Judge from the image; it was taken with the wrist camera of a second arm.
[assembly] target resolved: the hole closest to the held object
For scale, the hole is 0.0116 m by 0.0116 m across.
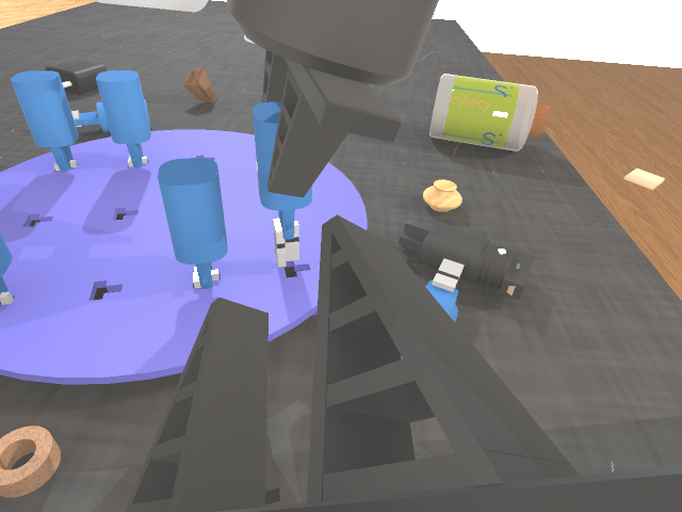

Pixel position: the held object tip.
(287, 259)
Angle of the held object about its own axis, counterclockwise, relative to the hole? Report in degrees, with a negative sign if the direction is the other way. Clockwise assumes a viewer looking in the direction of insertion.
0
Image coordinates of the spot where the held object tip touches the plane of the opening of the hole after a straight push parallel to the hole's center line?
(287, 265)
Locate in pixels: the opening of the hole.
(297, 268)
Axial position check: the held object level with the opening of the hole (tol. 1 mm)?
no
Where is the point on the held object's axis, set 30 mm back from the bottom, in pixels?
(285, 202)
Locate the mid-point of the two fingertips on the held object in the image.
(279, 170)
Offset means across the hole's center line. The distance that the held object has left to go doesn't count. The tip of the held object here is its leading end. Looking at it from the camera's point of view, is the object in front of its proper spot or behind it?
behind
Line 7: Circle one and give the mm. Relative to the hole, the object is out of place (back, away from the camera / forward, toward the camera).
Back, away from the camera, 2.0 mm
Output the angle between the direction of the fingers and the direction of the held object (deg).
16 deg
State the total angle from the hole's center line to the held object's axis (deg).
1 deg
